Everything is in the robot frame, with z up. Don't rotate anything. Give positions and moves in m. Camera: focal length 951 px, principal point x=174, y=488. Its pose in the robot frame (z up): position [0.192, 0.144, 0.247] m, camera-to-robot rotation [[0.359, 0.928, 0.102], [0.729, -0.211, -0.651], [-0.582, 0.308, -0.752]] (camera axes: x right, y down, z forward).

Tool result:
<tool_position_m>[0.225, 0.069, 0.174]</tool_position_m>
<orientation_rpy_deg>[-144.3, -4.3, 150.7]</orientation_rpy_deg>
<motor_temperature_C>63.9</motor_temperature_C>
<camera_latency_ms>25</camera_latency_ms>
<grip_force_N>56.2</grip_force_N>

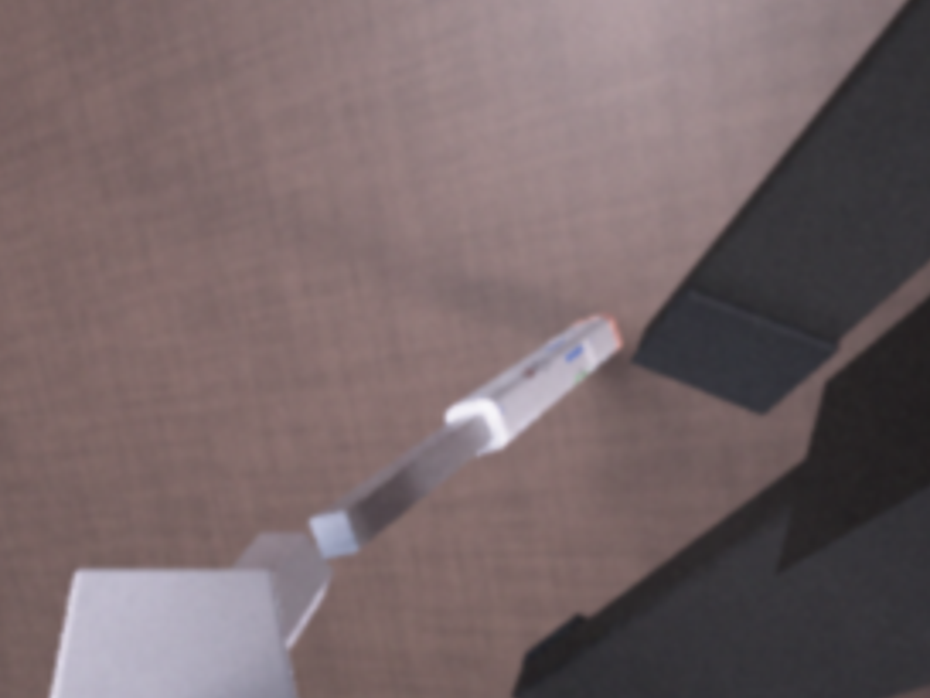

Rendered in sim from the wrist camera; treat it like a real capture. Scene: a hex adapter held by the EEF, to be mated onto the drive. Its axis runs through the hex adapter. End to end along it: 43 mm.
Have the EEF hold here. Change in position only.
[0.000, 0.000, 0.000]

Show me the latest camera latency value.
25 ms

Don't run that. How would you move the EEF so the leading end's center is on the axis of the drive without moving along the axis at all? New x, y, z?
[0.225, 0.069, 0.174]
